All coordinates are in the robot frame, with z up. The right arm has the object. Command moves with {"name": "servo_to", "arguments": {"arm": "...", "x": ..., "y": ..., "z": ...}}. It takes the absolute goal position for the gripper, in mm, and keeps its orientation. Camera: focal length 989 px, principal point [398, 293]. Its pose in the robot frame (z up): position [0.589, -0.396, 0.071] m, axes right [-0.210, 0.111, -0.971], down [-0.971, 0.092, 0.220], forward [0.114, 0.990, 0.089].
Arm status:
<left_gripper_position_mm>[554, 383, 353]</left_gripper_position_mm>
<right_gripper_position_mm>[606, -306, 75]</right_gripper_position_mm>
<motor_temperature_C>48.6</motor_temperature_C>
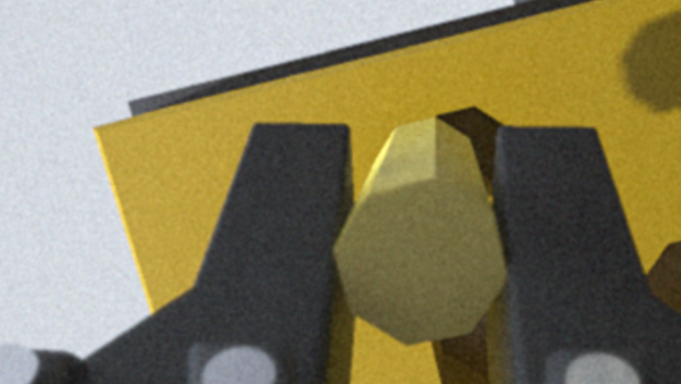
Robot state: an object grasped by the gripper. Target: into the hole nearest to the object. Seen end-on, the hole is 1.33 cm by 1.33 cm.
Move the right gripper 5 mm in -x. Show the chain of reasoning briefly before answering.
Now at [606, -306, 75]
Move by [-5, 0, 0]
x: 606 - 5 = 601
y: -306 + 0 = -306
z: 75 + 0 = 75
Final answer: {"name": "servo_to", "arguments": {"arm": "right", "x": 601, "y": -306, "z": 75}}
